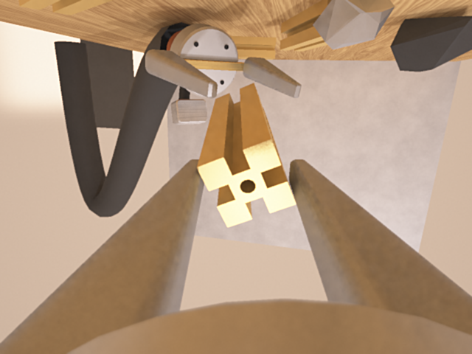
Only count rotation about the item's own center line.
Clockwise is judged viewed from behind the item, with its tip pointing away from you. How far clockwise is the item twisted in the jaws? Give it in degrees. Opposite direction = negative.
-22
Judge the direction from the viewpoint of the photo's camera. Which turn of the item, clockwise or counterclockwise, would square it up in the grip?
clockwise
